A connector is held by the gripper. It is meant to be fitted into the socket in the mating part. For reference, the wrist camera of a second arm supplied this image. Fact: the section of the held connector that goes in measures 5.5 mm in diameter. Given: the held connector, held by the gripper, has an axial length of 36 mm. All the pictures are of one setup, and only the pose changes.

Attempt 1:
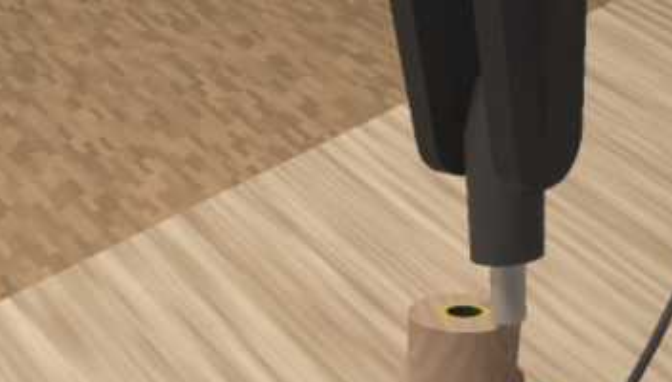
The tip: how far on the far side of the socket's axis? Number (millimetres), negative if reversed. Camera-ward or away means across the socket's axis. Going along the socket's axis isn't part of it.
-7.4

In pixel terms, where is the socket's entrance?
(464, 311)

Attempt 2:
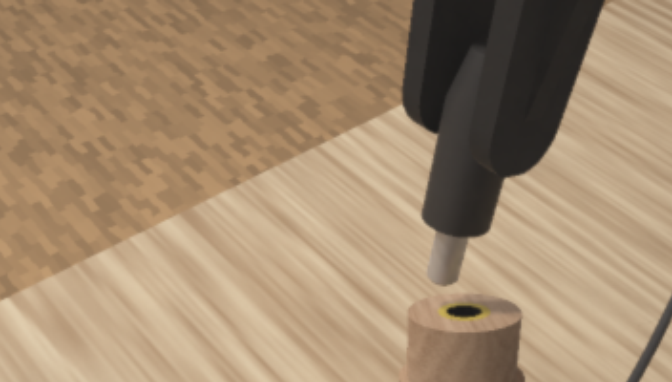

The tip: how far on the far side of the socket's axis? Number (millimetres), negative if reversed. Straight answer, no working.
1.0

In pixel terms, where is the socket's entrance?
(464, 311)

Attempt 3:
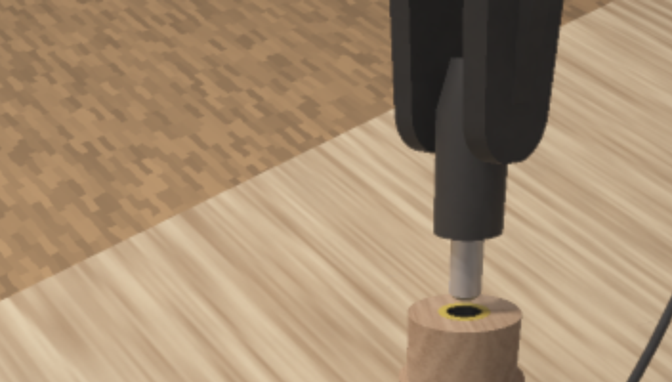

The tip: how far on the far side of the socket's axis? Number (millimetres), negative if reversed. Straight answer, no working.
0.0

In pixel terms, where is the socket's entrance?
(464, 311)

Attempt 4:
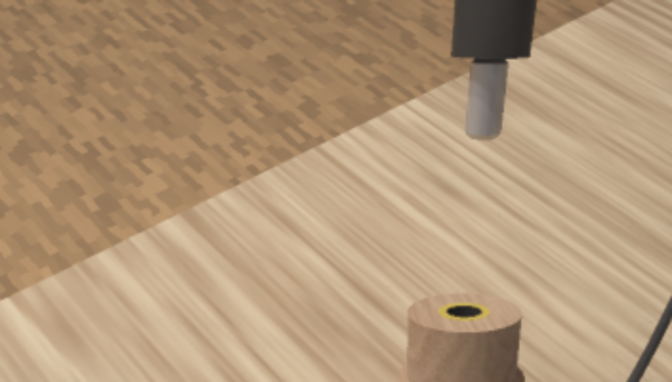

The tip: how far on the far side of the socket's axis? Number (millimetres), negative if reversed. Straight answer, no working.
-0.9

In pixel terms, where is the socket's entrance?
(464, 311)

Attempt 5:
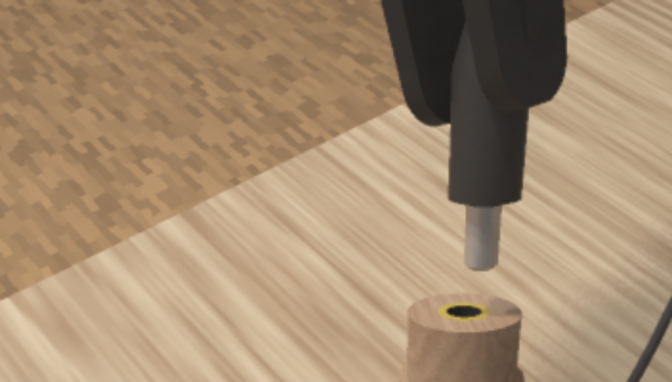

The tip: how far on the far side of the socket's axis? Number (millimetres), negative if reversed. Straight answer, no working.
-3.0

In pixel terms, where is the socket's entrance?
(464, 311)

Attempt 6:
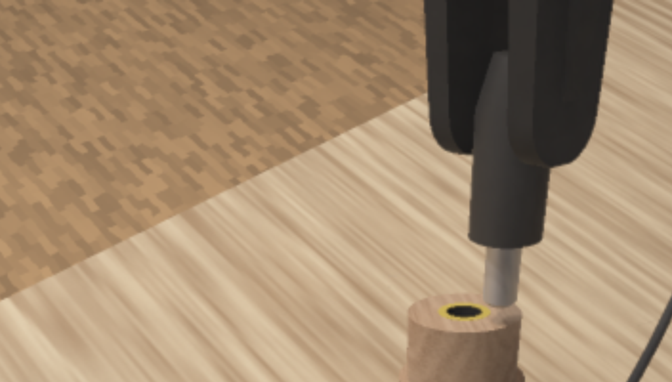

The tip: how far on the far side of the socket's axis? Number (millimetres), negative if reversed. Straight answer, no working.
-5.2

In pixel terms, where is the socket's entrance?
(464, 311)

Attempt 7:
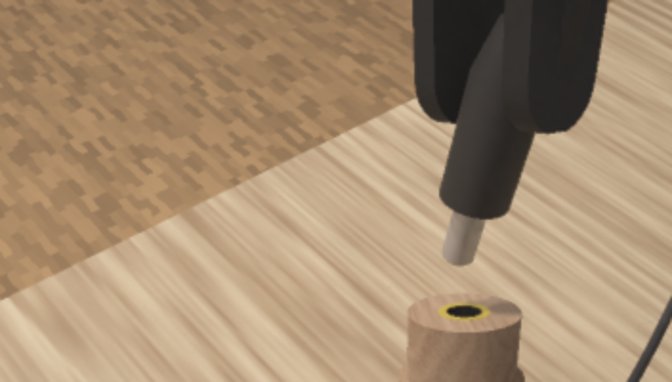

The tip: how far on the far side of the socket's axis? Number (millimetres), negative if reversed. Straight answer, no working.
-0.4

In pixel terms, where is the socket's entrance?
(464, 311)

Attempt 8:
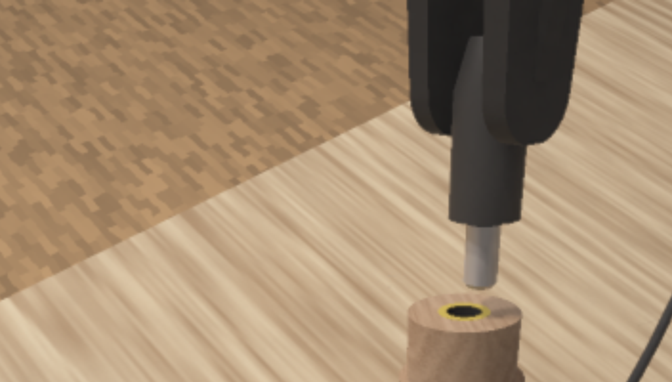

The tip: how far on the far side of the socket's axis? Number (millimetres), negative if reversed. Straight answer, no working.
-2.7

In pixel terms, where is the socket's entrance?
(464, 311)
